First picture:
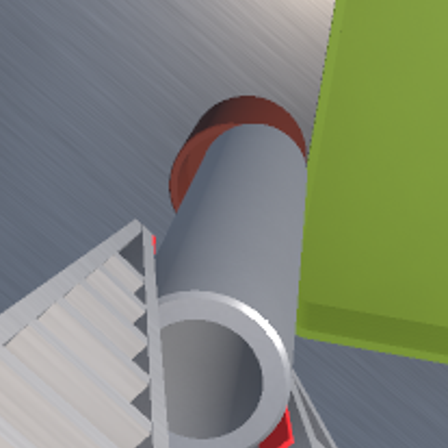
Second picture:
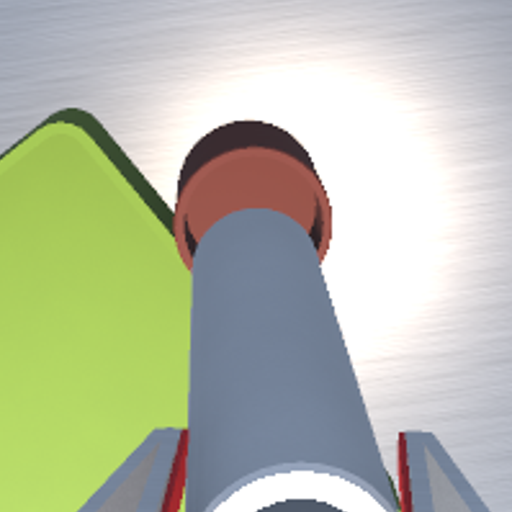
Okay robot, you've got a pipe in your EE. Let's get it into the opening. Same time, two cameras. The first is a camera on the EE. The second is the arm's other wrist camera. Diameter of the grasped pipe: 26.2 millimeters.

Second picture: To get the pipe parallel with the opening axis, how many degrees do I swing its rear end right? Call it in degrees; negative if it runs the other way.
0
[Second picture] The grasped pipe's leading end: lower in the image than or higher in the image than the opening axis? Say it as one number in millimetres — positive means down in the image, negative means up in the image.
7.8
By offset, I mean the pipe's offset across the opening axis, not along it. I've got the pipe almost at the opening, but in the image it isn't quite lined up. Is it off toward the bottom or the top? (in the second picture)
bottom
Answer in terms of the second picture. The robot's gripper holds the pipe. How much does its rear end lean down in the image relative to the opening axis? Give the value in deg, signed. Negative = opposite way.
2
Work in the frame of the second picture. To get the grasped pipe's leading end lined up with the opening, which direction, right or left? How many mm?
Left, 0.1 mm
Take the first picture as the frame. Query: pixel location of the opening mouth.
[234, 189]
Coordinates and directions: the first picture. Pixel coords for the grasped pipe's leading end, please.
[253, 176]
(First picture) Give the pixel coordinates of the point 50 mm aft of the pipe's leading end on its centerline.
[237, 236]
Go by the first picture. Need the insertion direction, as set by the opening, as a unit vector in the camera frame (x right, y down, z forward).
[0.14, -0.31, 0.94]
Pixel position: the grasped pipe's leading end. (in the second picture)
[255, 269]
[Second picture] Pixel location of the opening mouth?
[253, 225]
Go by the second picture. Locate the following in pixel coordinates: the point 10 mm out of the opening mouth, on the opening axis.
[255, 236]
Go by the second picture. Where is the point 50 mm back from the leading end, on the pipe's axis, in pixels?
[267, 357]
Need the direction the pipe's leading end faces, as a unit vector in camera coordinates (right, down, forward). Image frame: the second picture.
[-0.07, -0.13, 0.99]
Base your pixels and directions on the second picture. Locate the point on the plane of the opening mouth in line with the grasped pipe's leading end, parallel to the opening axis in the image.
[254, 261]
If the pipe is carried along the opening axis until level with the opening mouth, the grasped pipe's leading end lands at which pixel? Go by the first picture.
[256, 168]
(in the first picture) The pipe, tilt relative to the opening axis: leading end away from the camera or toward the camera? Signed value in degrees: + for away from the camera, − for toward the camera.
1
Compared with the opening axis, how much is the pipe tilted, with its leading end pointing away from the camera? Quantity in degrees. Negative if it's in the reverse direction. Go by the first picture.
1
